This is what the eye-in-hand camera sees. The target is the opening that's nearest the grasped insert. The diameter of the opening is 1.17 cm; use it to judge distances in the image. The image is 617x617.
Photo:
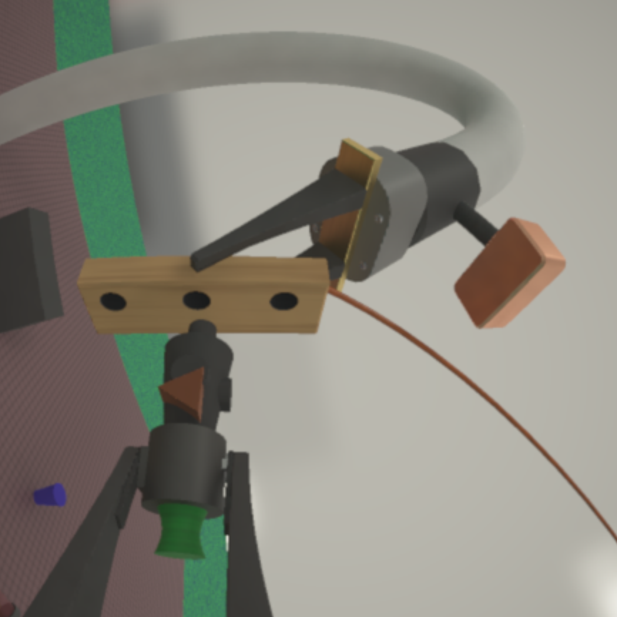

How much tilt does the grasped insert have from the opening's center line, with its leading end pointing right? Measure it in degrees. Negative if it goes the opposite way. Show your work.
Leading end at (203, 328)
50 mm back along its center line: (187, 448)
If it were straight, that would be at (196, 450)
The difference has a component of 9.7 px left
At about 3.0 px/mm, that's 9.7 / 3.0 = 3.2 mm
Its tail end leans asin(3.2 / 50) = 4° that way, so its leading end points right
So: 4
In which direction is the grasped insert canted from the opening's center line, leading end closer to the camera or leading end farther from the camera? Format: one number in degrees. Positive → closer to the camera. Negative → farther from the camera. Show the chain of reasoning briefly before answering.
If it were straight, the grasped insert would be seen about 53° from end-on
It's seen about 52° from end-on
Its tail end leans 53 - 52 = 1° closer to the camera, so its leading end points farther from the camera
So: -1
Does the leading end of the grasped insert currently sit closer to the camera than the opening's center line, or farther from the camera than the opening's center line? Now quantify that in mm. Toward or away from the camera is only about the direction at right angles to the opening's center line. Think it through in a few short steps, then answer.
Leading end at (203, 328), opening at (196, 300)
Gap along the axis ≈ 15.5 mm
Pushed straight in, it lands at (205, 298)
Its miss has a component of 3.5 px closer to the camera
Scale that way ≈ 1.59 px/mm
Offset = 3.5 / 1.59 = 2.2 mm
So: Closer, 2.2 mm
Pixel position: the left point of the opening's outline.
(182, 299)
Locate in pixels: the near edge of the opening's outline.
(197, 291)
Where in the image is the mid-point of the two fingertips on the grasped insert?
(186, 454)
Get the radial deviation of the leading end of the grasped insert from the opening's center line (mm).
4.3 mm
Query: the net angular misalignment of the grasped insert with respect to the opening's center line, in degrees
4°
